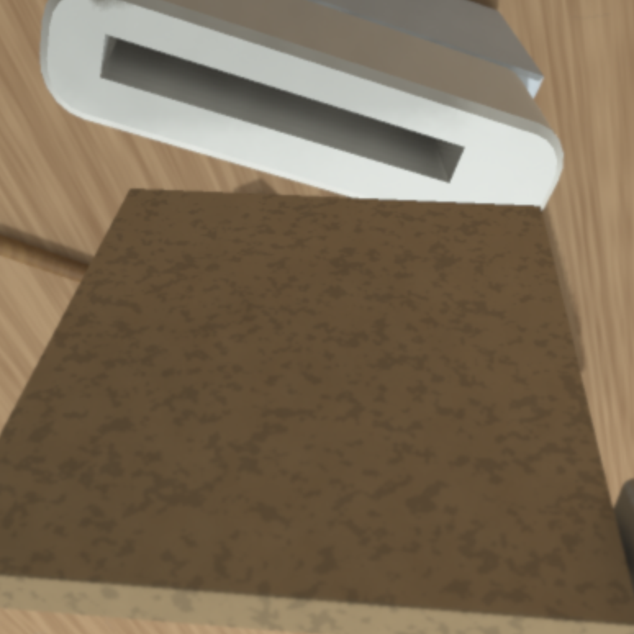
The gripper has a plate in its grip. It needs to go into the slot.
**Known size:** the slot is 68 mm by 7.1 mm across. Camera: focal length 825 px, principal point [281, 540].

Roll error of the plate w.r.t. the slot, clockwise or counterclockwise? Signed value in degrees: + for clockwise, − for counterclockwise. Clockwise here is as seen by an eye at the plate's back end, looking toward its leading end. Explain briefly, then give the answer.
Across its leading end, its midline runs from [132, 204] to [536, 221]
Matched to the slot, that would run from [132, 146] to [516, 274]
So it's rolled about 16° counterclockwise
So: -16
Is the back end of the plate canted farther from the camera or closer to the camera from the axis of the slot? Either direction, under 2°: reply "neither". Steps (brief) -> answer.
If it were straight, the plate would be seen about 24° from end-on
It's seen about 25° from end-on
Its back end leans 25 - 24 = 1° farther from the camera, so its leading end points closer to the camera
So: neither
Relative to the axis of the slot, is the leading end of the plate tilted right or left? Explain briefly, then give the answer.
Leading end at [330, 212]
50 mm back along its center line: [304, 398]
If it were straight, that would be at [349, 393]
The difference has a component of 44.9 px left
At about 8.19 px/mm, that's 44.9 / 8.19 = 5.5 mm
Its back end leans asin(5.5 / 50) = 6° that way, so its leading end points right
So: right
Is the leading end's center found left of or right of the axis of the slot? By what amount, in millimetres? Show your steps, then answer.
Leading end at [330, 212], slot at [287, 113]
Gap along the axis ≈ 29.3 mm
Pushed straight in, it lands at [324, 144]
Its miss has a component of 34.2 px right
Scale that way ≈ 5.38 px/mm
Offset = 34.2 / 5.38 = 6.4 mm
So: 6.4 mm right
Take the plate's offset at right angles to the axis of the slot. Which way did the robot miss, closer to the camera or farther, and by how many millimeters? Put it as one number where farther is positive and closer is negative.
+6.1 mm
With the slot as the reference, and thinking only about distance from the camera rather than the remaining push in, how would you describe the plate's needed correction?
Closer to the camera
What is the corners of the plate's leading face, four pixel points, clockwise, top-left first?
[130, 187], [540, 204], [532, 238], [134, 220]
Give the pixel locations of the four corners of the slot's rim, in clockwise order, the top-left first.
[105, 33], [465, 146], [449, 183], [99, 77]
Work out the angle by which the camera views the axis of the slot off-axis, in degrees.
18
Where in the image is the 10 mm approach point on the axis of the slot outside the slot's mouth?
[288, 133]
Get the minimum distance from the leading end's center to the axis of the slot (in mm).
8.8
